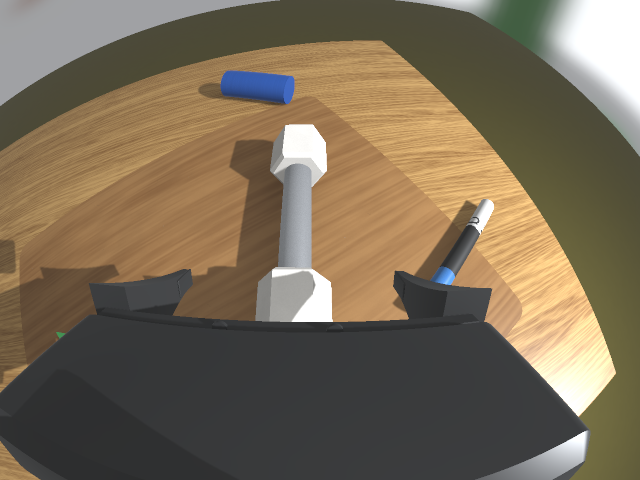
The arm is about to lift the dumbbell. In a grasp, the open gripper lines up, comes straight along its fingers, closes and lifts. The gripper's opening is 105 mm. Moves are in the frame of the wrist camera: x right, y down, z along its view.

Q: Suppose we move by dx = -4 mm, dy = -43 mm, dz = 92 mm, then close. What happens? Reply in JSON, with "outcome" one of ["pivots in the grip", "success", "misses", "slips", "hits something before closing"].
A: {"outcome": "success"}

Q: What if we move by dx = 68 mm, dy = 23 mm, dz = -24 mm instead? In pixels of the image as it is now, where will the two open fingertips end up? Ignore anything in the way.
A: (321, 340) and (523, 322)

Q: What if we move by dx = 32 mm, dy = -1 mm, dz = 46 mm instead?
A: (266, 267) and (421, 266)

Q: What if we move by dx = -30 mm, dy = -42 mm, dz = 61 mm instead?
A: (190, 209) and (330, 208)

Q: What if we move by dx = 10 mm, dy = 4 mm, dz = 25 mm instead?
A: (225, 278) and (399, 279)
